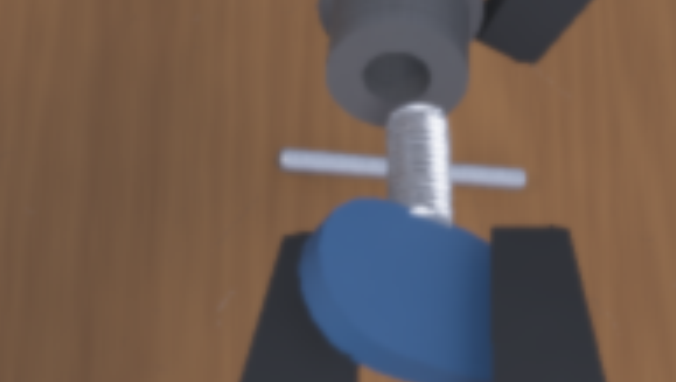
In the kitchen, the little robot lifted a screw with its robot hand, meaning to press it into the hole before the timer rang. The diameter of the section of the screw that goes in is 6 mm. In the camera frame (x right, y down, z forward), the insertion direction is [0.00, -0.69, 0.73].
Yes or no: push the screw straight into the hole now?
No. Tilt the screw's tail end 2.7° left and 4.2° to the near side, pivoting on its leading end. Move the screw 2.1 mm left and 2.3 mm to the near side. Then slide it straight in.
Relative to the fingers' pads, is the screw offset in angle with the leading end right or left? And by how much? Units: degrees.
Left, 2.3°
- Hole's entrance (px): [396, 77]
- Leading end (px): [417, 124]
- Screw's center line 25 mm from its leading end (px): [423, 348]
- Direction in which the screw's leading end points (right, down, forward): [-0.04, -0.74, 0.67]
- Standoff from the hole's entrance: 3.9 mm
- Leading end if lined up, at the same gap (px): [395, 105]
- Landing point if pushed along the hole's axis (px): [418, 96]
